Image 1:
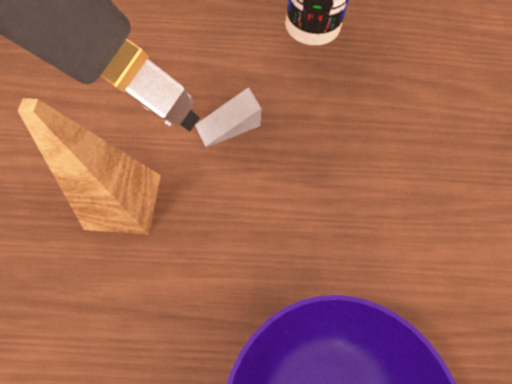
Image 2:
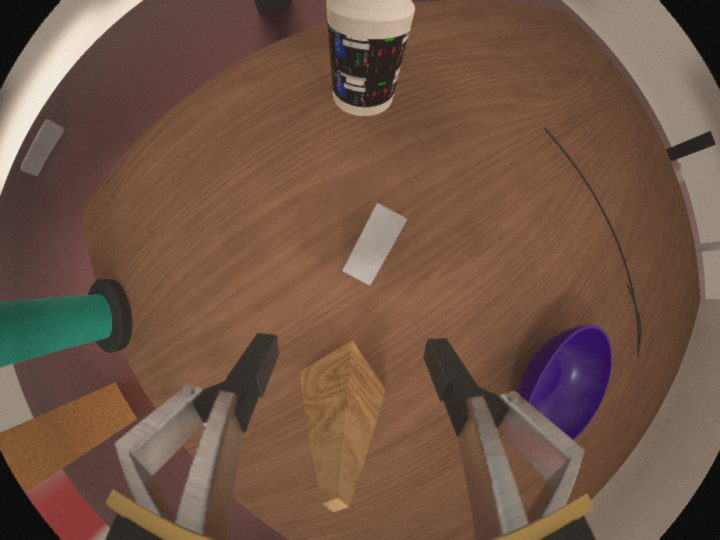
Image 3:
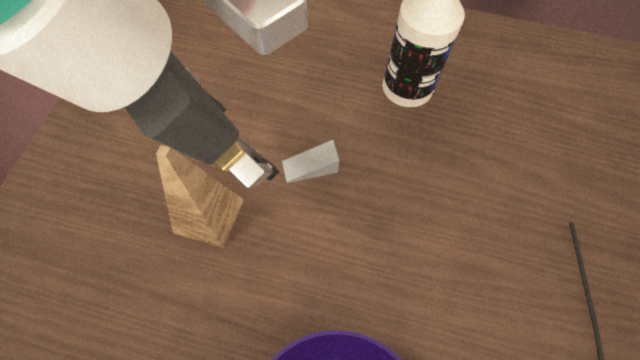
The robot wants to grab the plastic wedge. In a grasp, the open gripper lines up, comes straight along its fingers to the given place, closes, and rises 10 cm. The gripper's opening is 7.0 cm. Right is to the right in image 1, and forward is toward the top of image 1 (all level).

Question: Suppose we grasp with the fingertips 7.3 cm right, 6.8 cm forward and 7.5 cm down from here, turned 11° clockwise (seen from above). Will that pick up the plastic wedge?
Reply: No.
